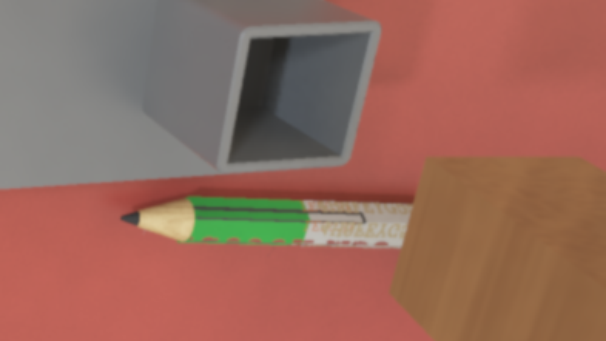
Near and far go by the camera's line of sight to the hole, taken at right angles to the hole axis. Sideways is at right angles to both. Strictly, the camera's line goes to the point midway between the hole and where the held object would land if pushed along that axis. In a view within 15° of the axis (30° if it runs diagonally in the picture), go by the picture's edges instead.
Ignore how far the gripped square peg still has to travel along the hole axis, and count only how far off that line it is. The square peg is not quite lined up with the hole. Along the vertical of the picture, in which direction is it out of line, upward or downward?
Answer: Downward
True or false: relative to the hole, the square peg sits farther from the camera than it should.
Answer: False
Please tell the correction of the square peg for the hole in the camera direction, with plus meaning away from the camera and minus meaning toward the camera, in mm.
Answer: +1 mm
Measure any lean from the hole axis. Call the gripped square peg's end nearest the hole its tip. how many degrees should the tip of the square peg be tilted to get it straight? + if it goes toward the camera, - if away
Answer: +9°
